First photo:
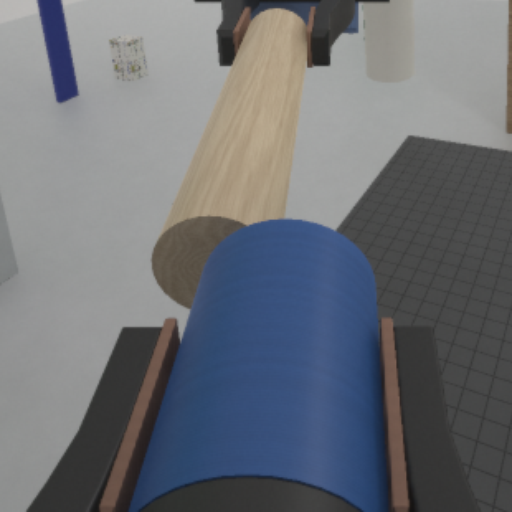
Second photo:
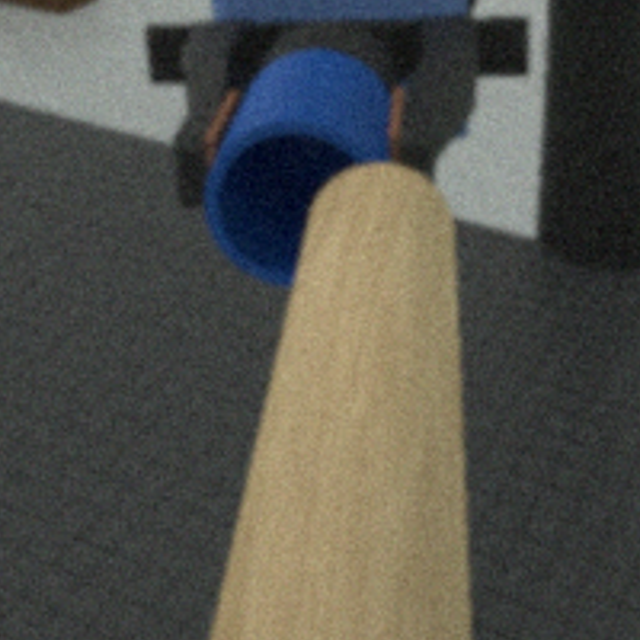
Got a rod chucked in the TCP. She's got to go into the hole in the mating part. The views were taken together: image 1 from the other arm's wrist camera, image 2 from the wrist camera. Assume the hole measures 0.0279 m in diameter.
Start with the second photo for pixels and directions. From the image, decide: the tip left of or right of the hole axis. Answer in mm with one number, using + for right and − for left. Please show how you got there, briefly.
Tip at [381, 230], hole at [295, 206]
Gap along the axis ≈ 7.4 mm
Pushed straight in, it lands at [383, 211]
Its miss has a component of 87.3 px right
Scale that way ≈ 5.61 px/mm
Offset = 87.3 / 5.61 = 15.6 mm
So: 15.6
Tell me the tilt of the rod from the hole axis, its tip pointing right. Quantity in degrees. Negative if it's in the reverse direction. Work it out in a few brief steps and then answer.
Tip at [381, 230]
50 mm back along its center line: [365, 401]
If it were straight, that would be at [363, 401]
The difference has a component of 2.1 px right
At about 7.67 px/mm, that's 2.1 / 7.67 = 0.3 mm
Its back end leans asin(0.3 / 50) = 0° that way
So: 0
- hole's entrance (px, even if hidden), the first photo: [288, 290]
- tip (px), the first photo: [214, 267]
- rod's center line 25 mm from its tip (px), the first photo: [235, 189]
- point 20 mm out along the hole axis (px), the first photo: [297, 218]
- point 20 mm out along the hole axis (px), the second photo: [280, 258]
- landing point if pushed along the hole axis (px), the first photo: [205, 296]
